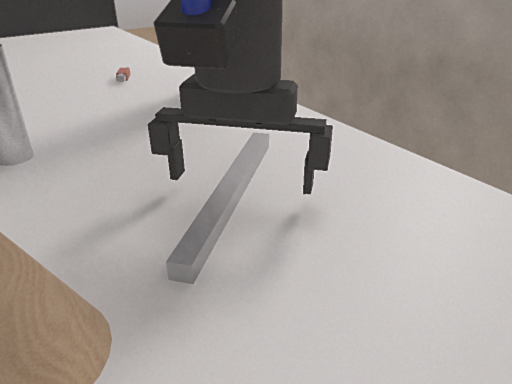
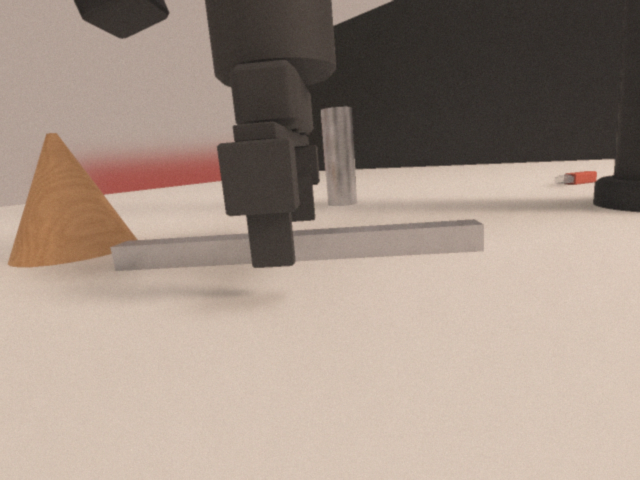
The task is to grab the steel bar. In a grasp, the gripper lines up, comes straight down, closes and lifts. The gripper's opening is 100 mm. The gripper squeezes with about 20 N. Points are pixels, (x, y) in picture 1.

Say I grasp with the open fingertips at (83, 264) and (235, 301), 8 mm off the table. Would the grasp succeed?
No
